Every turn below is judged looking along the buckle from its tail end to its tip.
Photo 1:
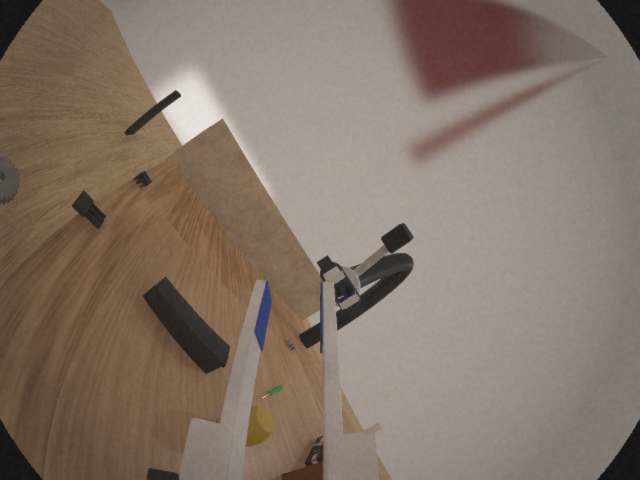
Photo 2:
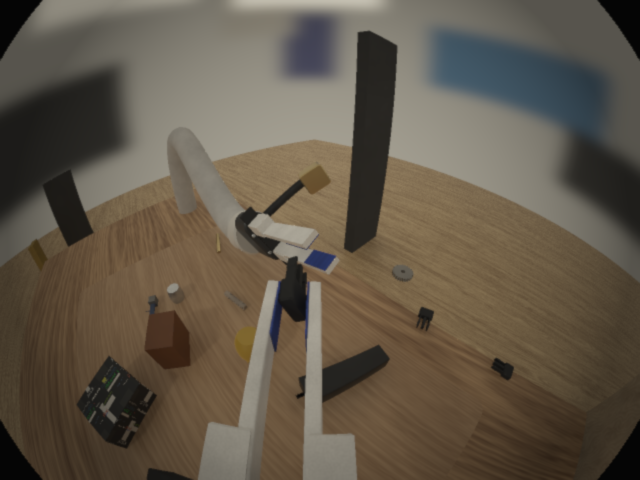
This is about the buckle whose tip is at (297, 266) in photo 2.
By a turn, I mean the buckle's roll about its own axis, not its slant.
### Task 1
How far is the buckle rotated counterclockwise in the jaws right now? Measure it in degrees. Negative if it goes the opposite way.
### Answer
22
